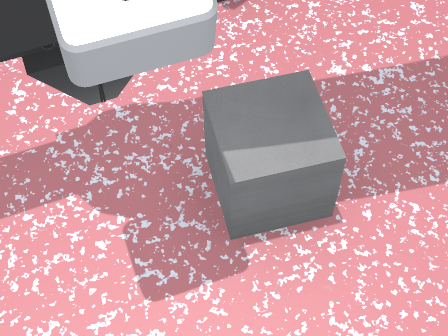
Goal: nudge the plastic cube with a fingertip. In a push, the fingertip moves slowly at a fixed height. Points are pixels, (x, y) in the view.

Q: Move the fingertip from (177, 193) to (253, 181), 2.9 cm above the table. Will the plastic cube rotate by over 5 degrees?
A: Yes
